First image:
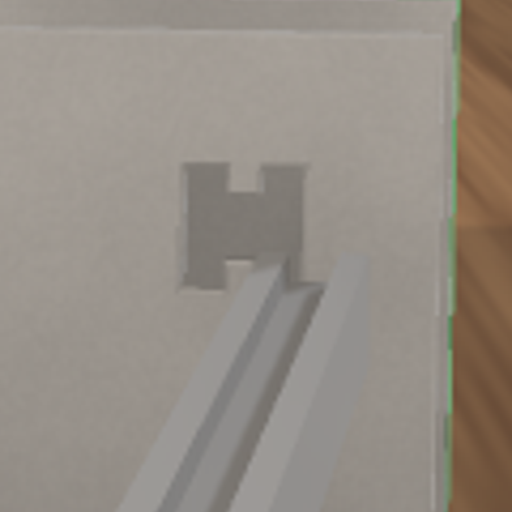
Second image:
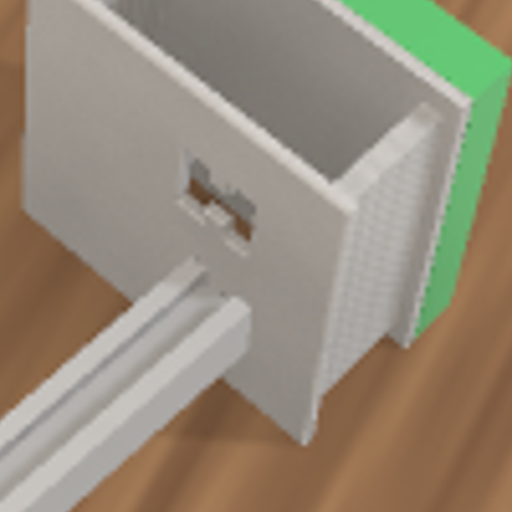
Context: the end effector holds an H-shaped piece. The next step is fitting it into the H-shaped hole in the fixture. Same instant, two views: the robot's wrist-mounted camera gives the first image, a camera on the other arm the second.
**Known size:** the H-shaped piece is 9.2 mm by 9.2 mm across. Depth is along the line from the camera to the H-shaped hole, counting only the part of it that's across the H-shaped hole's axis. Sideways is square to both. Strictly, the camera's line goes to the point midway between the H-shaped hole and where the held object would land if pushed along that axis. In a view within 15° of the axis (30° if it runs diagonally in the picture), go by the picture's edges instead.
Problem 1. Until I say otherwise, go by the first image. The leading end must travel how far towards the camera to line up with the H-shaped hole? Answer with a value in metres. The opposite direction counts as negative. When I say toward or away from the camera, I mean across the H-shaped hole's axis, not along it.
0.001
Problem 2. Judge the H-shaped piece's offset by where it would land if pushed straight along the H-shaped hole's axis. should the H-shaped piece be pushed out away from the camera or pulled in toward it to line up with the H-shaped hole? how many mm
pulled in toward the camera, 1 mm
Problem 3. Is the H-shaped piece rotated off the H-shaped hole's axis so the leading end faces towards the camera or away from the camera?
towards
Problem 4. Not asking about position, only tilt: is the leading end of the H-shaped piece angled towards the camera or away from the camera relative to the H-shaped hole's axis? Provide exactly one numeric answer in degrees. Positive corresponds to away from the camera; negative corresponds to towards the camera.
-4.2
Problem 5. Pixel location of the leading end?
[315, 306]
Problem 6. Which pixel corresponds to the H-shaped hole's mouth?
[242, 229]
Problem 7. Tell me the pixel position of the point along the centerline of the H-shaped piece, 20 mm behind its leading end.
[267, 415]
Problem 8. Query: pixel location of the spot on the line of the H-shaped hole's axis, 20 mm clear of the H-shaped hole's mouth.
[198, 305]
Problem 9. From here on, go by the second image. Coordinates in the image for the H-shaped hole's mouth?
[215, 204]
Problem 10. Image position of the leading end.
[221, 301]
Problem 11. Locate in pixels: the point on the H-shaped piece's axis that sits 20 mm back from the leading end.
[90, 416]
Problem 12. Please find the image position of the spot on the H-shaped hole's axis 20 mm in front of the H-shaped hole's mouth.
[91, 314]
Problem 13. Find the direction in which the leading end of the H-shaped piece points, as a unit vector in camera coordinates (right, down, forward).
[0.72, -0.55, 0.42]
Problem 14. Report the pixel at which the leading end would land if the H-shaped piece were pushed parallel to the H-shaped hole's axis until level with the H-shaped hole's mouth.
[261, 264]
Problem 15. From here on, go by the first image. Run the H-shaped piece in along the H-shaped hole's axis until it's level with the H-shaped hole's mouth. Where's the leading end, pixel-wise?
[325, 280]
